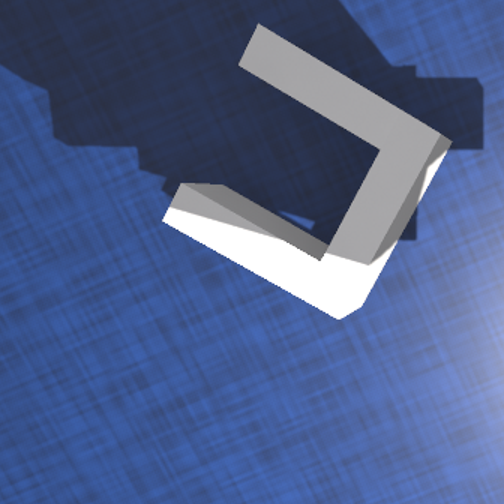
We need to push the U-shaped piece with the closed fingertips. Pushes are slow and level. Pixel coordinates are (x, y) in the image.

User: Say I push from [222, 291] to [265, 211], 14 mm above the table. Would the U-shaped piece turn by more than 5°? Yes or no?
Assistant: Yes
